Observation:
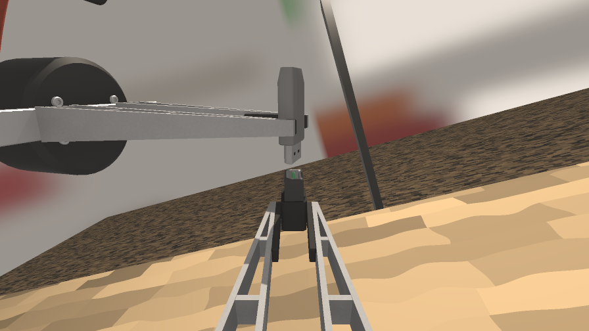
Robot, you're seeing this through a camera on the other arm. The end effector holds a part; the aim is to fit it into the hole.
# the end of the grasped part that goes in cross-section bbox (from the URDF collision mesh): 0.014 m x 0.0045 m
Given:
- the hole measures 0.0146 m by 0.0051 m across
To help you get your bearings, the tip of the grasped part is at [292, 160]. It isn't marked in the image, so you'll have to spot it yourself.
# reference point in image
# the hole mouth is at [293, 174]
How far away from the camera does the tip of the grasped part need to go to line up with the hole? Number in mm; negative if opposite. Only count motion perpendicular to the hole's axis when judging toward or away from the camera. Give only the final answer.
-3
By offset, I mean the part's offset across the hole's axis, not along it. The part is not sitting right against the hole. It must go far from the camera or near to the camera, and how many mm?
Near to the camera, by 3 mm.
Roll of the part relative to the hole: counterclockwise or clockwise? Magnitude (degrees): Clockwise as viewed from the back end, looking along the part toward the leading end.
Clockwise, 19°
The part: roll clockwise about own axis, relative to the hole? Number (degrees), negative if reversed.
19
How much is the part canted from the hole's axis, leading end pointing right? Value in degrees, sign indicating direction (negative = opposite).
0
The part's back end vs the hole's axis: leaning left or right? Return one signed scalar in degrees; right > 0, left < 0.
0
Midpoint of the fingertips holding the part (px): [301, 124]
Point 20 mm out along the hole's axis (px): [293, 131]
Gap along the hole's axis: 6 mm
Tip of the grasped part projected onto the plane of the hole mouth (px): [292, 172]
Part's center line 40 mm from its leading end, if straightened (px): [291, 72]
